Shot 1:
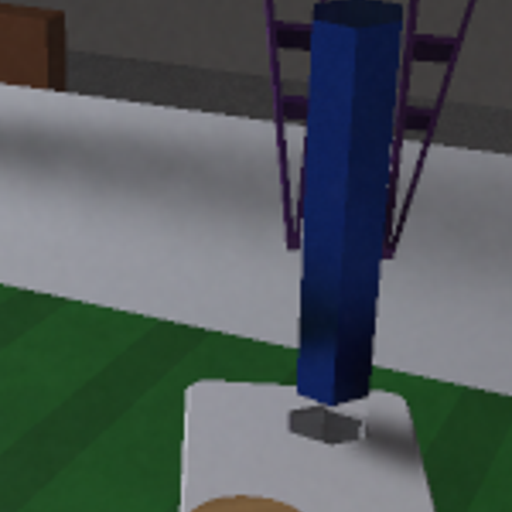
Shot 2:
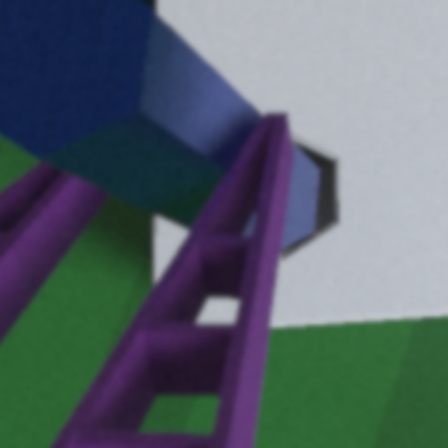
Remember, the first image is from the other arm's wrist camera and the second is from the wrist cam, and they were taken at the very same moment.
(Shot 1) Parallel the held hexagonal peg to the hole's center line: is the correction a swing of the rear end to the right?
Yes

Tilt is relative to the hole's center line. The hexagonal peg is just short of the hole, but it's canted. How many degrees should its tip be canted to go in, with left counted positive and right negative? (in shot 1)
+4°

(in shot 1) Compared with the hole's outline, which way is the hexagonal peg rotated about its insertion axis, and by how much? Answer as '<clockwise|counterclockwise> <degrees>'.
clockwise 5

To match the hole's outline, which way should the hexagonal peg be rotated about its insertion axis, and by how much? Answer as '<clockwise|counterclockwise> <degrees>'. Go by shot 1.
counterclockwise 5

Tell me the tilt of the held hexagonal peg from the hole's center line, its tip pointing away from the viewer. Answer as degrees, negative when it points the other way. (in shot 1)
+6

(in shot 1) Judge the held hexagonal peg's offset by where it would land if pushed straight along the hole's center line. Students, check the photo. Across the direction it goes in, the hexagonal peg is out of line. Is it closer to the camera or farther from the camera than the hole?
Farther

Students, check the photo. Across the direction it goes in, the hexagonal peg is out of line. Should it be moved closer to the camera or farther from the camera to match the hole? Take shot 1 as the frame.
Closer

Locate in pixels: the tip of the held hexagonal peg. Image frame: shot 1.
(333, 384)

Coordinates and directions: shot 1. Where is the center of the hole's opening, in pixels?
(328, 424)

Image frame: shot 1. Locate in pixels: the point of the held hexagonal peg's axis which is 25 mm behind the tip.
(339, 287)

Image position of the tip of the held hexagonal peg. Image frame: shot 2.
(261, 199)

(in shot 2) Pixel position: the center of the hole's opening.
(280, 193)

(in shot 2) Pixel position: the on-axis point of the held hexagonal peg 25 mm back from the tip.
(218, 169)

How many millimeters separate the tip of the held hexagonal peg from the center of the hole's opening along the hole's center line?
9.6 mm

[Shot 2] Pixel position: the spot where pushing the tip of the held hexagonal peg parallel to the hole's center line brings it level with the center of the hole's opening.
(280, 203)

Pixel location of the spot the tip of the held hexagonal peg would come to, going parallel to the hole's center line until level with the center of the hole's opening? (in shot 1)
(328, 421)
